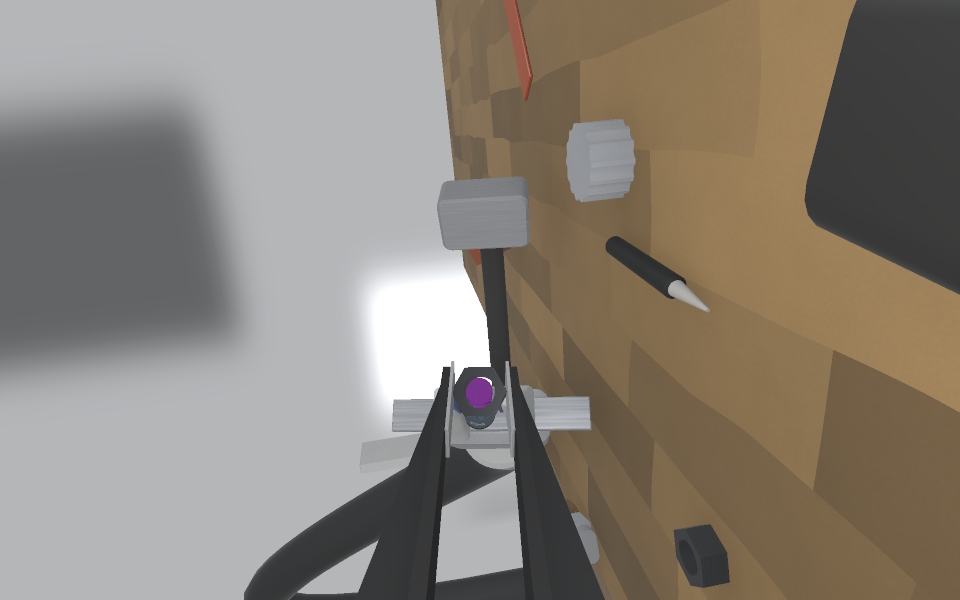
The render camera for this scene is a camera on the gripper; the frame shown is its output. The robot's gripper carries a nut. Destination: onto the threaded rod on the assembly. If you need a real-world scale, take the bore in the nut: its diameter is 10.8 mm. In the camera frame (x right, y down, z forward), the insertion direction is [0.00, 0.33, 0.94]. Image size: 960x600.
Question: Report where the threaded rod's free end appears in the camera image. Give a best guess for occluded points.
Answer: [479, 391]
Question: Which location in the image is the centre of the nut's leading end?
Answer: [481, 392]
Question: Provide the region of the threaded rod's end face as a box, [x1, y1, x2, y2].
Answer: [465, 377, 492, 404]
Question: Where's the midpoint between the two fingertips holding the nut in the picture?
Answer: [480, 373]
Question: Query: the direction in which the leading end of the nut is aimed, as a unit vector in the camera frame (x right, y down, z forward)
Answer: [0.11, 0.23, 0.97]
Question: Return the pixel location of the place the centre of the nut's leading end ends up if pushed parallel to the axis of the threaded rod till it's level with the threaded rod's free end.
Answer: [481, 395]
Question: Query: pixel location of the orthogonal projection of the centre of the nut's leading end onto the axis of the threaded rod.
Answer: [479, 388]
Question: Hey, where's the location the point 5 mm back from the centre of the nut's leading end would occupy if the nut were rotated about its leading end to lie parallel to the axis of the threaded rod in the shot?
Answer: [481, 390]
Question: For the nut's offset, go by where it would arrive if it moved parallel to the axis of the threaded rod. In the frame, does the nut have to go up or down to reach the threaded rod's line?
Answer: It has to go up in the frame.
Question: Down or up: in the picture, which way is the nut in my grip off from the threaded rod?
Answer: down
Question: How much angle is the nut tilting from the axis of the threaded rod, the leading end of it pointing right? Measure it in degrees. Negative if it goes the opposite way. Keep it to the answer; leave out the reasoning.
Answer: 6
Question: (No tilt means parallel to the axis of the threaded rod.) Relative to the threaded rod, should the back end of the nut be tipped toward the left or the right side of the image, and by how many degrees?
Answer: Toward the right side, 6 degrees
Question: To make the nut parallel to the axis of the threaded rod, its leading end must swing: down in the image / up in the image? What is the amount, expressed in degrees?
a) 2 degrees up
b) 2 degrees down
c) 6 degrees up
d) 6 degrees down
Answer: d
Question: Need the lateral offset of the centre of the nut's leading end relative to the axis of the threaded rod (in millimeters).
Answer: 1.7
